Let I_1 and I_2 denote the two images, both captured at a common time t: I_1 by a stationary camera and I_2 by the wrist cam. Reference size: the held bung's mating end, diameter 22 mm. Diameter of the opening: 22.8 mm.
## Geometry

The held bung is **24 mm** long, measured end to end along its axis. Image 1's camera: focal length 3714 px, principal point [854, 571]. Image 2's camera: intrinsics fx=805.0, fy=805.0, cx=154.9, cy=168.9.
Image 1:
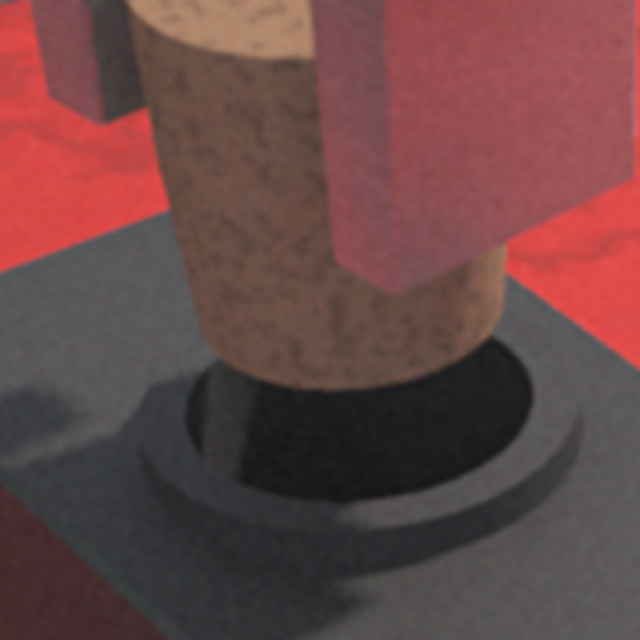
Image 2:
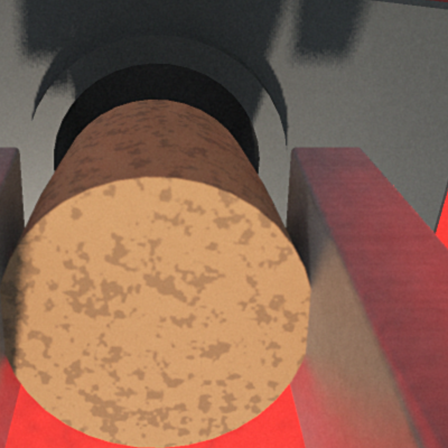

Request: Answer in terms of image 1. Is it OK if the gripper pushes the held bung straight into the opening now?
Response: Yes. It's lined up and straight, so guide it straight in.
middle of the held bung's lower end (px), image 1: [351, 305]
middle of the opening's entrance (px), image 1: [360, 402]
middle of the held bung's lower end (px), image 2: [155, 191]
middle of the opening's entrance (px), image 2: [156, 163]
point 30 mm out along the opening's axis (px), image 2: [156, 310]
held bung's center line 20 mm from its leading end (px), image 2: [155, 293]
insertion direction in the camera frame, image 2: [0.00, -0.38, 0.93]
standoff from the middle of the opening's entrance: 7.5 mm
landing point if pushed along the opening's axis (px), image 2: [155, 163]
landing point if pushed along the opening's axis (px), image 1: [361, 402]
